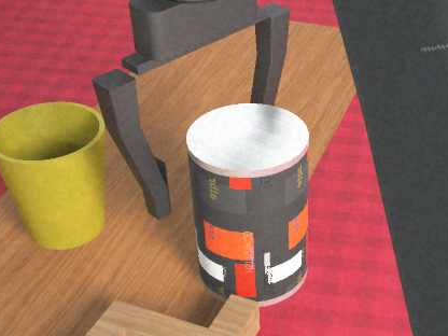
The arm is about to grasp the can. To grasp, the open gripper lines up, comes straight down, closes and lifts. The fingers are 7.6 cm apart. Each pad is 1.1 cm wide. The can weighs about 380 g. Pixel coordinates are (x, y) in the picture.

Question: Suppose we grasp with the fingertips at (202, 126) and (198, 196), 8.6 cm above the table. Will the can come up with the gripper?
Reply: No
